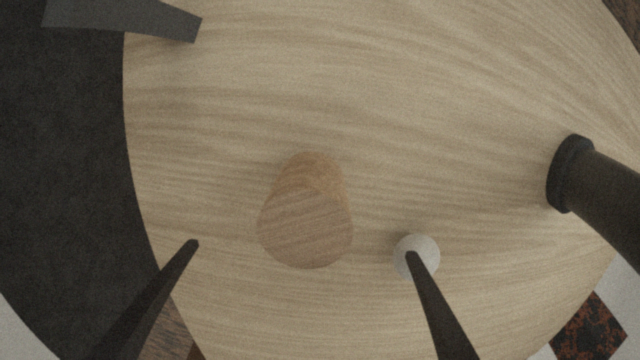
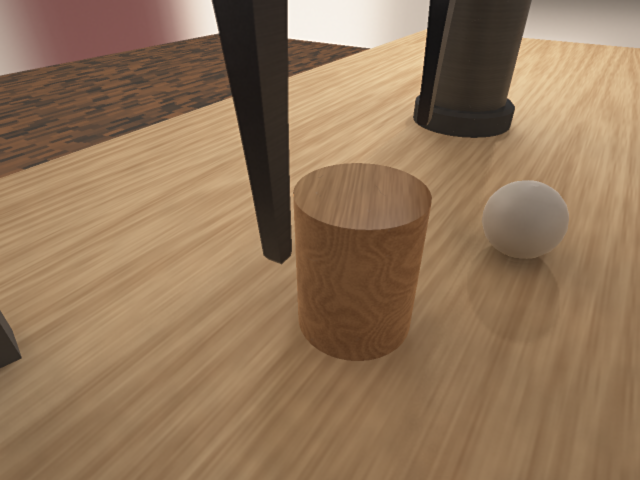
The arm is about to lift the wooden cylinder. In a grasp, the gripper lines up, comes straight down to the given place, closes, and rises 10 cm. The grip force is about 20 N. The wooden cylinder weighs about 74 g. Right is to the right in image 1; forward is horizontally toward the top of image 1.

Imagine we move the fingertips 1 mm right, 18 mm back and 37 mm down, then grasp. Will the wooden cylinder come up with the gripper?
No

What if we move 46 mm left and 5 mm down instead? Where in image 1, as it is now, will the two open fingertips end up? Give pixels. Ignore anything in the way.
(142, 229) and (314, 249)

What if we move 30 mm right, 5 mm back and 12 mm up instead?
(246, 270) and (462, 270)
